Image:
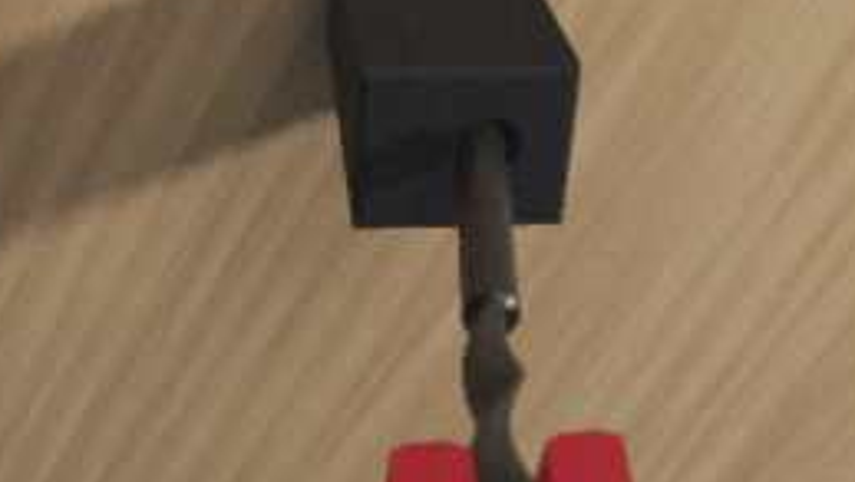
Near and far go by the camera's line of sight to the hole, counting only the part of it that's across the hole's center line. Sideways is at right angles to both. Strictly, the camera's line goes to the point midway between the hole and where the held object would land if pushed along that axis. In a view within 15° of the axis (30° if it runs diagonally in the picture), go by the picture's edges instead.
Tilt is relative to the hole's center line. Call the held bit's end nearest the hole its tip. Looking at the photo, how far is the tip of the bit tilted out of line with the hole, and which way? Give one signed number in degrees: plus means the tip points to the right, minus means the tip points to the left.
7°
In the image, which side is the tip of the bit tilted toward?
Right
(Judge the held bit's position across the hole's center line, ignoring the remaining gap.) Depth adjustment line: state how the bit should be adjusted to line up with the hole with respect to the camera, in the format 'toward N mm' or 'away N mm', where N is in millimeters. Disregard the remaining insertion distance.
away 2.2 mm
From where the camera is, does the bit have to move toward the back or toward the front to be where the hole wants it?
back
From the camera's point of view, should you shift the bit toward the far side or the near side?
The far side
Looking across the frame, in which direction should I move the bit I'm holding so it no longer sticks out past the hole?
To the right.
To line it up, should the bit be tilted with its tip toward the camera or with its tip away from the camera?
Tilt it 3° with its tip toward the camera.
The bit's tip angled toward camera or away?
away
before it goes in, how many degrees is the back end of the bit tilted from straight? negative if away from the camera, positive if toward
+3°
